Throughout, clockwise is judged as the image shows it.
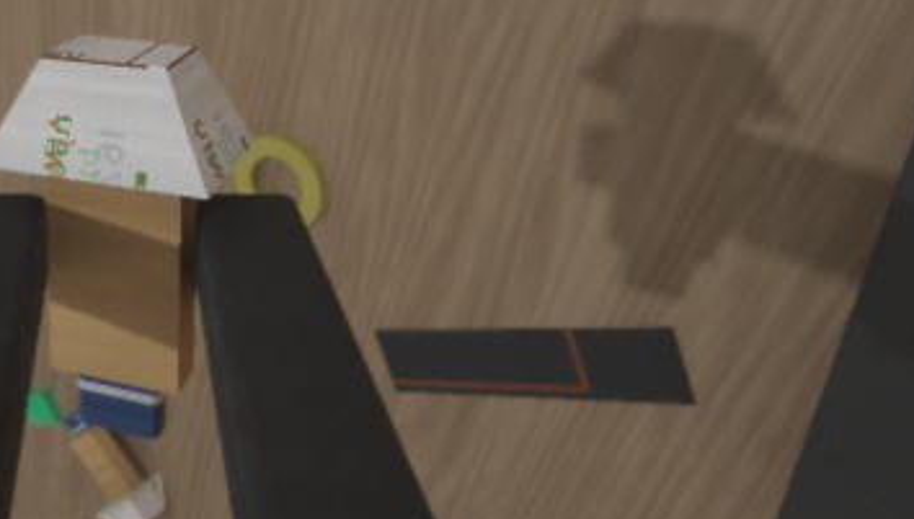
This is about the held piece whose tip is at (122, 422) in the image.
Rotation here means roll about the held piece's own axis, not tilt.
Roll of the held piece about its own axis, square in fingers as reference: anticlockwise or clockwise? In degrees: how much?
clockwise, 22 deg

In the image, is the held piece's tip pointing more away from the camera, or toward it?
away

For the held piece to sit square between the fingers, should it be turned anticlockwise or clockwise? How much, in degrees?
anticlockwise, 22 deg
